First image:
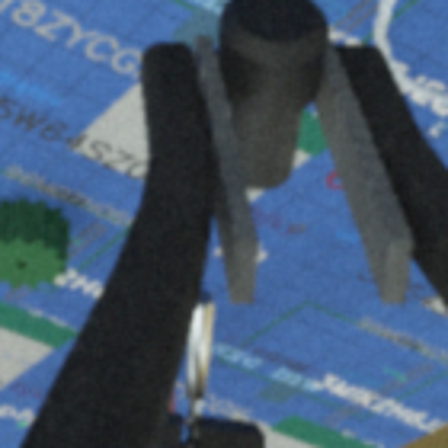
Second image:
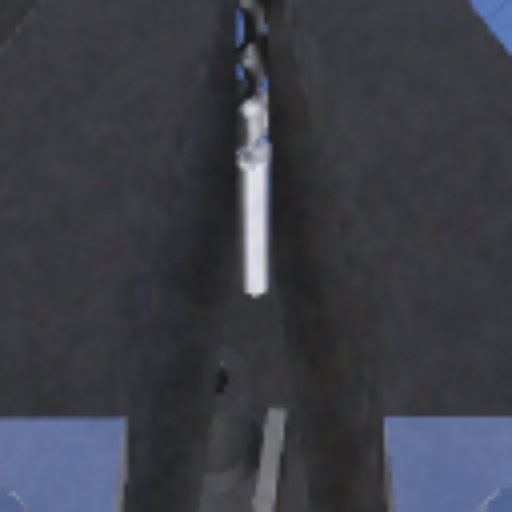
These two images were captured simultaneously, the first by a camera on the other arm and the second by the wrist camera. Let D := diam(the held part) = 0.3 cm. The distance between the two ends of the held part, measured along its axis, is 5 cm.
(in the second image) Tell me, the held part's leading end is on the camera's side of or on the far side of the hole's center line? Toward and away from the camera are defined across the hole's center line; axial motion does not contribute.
Camera's side
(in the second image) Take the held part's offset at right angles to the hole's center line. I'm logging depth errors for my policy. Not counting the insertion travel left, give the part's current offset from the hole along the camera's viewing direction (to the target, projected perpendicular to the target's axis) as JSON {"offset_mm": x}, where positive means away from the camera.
{"offset_mm": -3.8}
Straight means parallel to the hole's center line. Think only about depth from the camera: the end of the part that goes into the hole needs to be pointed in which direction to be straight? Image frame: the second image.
Toward the camera
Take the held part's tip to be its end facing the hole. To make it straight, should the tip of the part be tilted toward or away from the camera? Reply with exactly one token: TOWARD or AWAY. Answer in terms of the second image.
TOWARD
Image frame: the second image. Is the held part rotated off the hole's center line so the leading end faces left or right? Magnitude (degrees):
0°
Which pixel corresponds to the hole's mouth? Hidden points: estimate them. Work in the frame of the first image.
(257, 159)
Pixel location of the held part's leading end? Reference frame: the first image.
(203, 297)
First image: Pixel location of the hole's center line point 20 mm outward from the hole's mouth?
(245, 254)
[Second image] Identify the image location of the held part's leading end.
(254, 282)
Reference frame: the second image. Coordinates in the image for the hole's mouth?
(207, 378)
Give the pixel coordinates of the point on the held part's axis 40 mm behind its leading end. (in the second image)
(252, 37)
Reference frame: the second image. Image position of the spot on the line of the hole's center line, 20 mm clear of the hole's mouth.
(203, 278)
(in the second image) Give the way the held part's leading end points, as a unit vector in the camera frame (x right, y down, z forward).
[0.00, 0.64, 0.77]
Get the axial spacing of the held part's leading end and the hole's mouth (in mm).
25.1 mm
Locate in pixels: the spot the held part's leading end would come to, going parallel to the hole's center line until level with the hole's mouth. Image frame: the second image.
(254, 408)
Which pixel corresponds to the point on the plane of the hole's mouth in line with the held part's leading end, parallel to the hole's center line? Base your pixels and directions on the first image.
(214, 180)
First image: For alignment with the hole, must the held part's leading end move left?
No
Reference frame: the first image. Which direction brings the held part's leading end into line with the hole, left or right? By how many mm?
Right, 4.8 mm
